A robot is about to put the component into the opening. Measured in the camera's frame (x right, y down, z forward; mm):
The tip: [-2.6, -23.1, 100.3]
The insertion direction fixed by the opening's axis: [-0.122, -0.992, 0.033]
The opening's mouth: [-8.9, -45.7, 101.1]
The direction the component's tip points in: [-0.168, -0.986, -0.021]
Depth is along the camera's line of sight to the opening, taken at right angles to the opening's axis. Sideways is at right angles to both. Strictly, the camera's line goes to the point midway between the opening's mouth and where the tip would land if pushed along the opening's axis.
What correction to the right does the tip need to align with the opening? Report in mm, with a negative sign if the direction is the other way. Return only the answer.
-3.5

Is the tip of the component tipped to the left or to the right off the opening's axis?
Left

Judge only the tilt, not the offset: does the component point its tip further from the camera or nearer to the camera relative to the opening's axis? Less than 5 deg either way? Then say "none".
none
